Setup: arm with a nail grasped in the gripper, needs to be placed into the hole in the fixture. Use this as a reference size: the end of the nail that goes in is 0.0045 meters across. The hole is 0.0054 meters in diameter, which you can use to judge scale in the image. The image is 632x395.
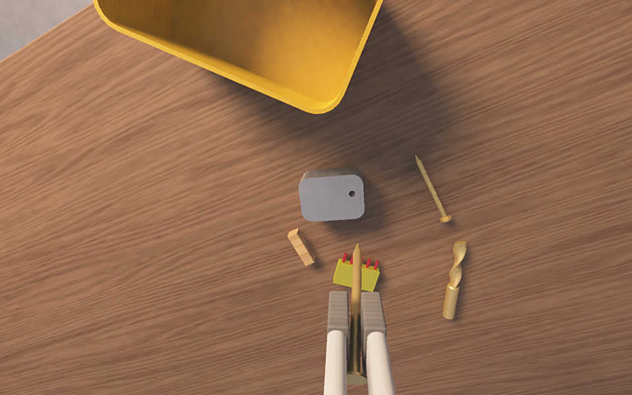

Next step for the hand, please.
Swing the nail's back end 5° right and 18° toward the camera, pivoting on its tip. Shift the nail 1 mm left and 4 mm away from the camera. Then push it straight in.

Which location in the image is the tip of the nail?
(357,243)

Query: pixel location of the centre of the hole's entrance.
(352,193)

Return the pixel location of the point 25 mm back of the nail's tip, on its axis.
(356,282)

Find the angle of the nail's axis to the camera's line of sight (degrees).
47

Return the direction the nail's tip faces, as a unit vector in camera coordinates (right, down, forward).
[0.13, -0.64, 0.76]

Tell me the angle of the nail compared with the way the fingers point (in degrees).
18

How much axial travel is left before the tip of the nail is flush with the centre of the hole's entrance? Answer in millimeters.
89 mm

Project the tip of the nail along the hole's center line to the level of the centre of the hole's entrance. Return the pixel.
(352,189)
